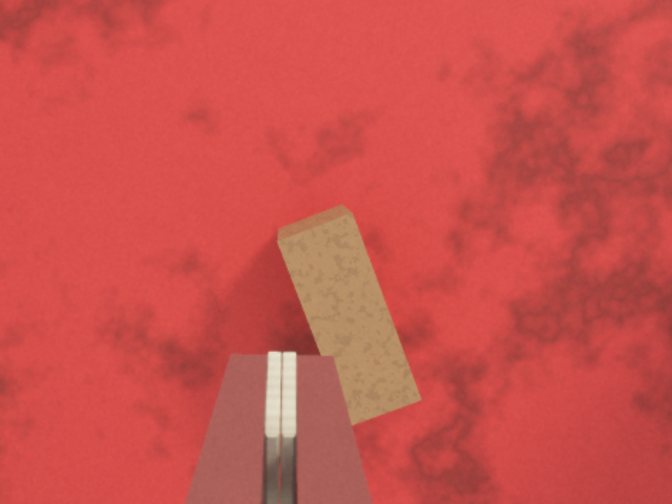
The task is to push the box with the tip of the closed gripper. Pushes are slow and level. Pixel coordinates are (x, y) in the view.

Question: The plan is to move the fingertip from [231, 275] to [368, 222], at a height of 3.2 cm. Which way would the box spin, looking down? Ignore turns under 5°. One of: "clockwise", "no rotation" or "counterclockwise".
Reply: clockwise

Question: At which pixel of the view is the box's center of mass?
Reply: [344, 308]
